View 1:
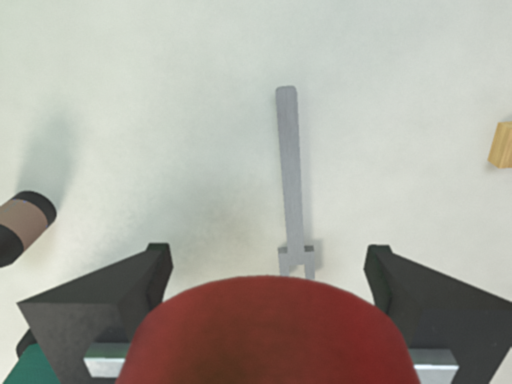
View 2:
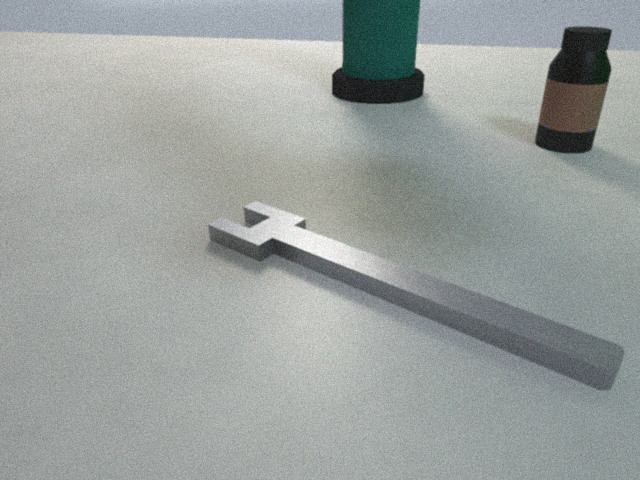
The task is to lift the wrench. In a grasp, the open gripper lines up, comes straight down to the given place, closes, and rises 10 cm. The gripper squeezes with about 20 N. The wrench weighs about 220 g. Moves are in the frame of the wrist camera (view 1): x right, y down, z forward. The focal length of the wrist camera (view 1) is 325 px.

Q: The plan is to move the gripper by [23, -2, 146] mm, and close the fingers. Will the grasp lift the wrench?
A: Yes
